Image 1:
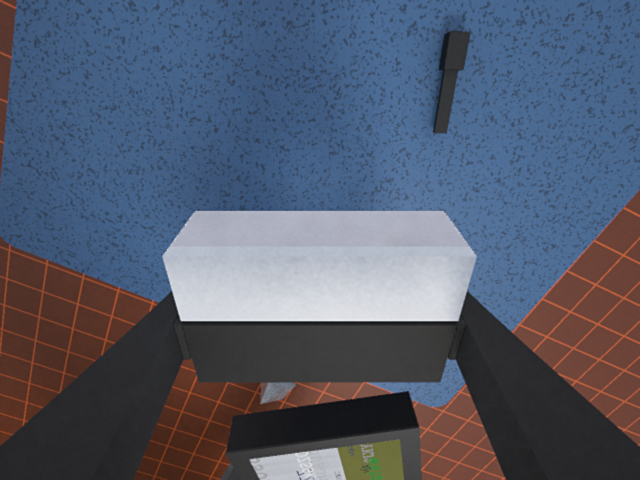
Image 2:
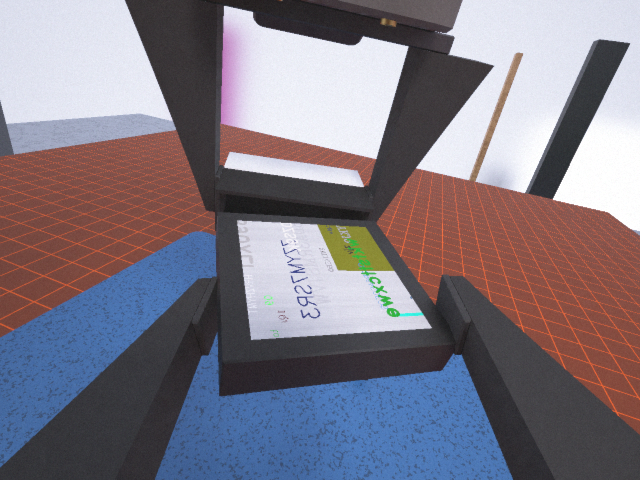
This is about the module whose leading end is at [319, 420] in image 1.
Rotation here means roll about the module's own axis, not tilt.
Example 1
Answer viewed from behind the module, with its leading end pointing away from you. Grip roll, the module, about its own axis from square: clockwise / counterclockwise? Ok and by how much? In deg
Clockwise, 15 degrees
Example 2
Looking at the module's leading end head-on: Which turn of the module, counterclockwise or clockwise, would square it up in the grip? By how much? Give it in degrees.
Clockwise, 15 degrees
